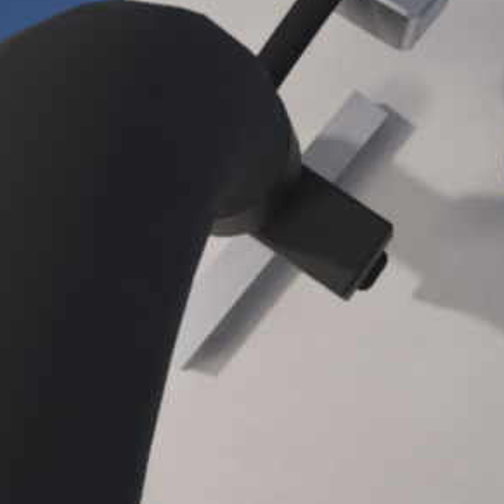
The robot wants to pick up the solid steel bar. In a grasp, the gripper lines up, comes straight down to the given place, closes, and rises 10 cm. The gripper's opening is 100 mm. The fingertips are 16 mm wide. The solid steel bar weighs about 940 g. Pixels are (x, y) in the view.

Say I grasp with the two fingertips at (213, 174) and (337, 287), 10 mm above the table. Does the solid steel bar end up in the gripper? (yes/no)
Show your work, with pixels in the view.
Way in: clear.
The fingers overlap it by 16 mm from their tips.
Width at the pads: 25 mm
Once gripped, the pads press on it head-on.
Weight: about 940 g
Center of mass: (273, 229), 1 mm horizontally from the middle of where it's gripped
The pads can hold that.
Answer: yes
